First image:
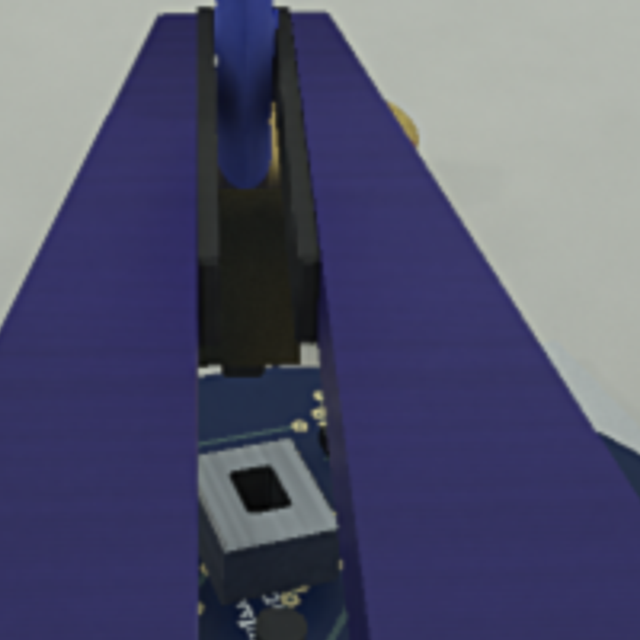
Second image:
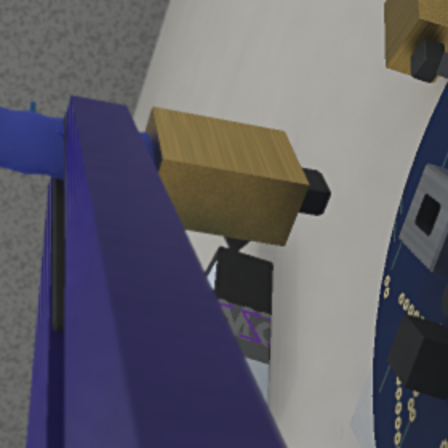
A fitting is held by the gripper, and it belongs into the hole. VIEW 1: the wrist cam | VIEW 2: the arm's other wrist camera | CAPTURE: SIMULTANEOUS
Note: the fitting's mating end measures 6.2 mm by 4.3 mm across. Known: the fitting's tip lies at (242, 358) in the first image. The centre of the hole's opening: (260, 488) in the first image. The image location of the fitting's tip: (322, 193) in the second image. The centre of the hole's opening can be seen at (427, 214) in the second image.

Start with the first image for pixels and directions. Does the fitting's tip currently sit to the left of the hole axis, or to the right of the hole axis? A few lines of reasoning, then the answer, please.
Tip at (242, 358), hole at (260, 488)
Gap along the axis ≈ 14.6 mm
Pushed straight in, it lands at (234, 480)
Its miss has a component of 25.9 px to the left
Scale that way ≈ 9.7 px/mm
Offset = 25.9 / 9.7 = 2.7 mm
So: Left

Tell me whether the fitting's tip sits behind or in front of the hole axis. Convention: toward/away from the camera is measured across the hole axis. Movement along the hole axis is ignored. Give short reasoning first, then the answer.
The first image: tip at (242, 358), hole at (260, 488)
The second image: tip at (322, 193), hole at (427, 214)
Let g be the gap along the axis, d the offset away from the first image's camera, and s the offset to the right in the first image
s ≈ -2.7 mm
In the first image it looks 12.0 mm out along the axis: 0.78 g + 0.62 d + 0.01 s = 12.0
In the second image it looks 1.7 mm across the axis (down is positive): -0.53 d - 0.85 s = 1.7
Solving: g = 14.5 mm, d = 1.1 mm
So: Behind

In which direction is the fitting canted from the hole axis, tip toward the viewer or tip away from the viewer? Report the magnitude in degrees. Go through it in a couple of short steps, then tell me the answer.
If it were straight, the fitting would be seen about 56° from end-on
It's seen about 47° from end-on
Its tail end leans 56 - 47 = 9° toward the viewer, so its tip points away from the viewer
So: Away, 9°

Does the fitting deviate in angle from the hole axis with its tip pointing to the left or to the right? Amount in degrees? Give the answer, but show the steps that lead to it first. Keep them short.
Tip at (242, 358)
30 mm back along its center line: (243, 107)
If it were straight, that would be at (259, 82)
The difference has a component of 13.5 px to the left
At about 10.81 px/mm, that's 13.5 / 10.81 = 1.2 mm
Its tail end leans asin(1.2 / 30) = 2° that way, so its tip points to the right
So: Right, 2°

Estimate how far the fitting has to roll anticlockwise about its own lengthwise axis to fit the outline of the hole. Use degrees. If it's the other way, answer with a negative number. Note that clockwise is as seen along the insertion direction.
17
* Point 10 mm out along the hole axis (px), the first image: (265, 405)
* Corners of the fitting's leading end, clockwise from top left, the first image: (222, 339), (259, 338), (262, 377), (223, 378)
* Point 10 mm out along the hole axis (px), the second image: (361, 193)
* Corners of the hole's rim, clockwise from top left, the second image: (425, 192), (442, 205), (429, 237), (413, 223)
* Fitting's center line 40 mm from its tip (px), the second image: (52, 145)
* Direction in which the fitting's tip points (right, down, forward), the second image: [0.97, 0.19, 0.14]
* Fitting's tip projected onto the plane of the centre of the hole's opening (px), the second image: (417, 224)
